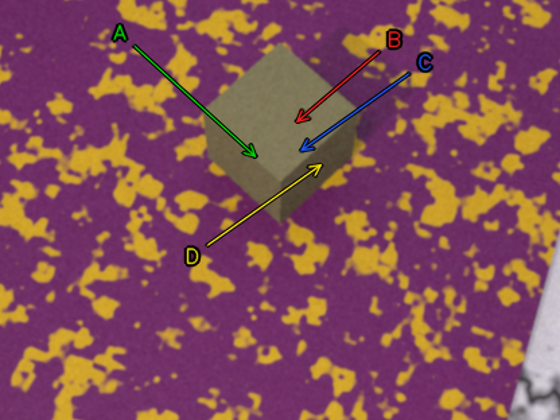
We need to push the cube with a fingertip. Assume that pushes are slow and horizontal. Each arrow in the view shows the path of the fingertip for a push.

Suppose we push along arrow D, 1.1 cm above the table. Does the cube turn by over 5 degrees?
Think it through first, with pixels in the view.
The push goes from [207, 245] to [320, 165].
In the view, it goes mostly right.
The center of mass is at [280, 134].
The push's line passes below the center of mass.
Pushing right, below the center of mass, turns it counterclockwise.
Answer: Yes.
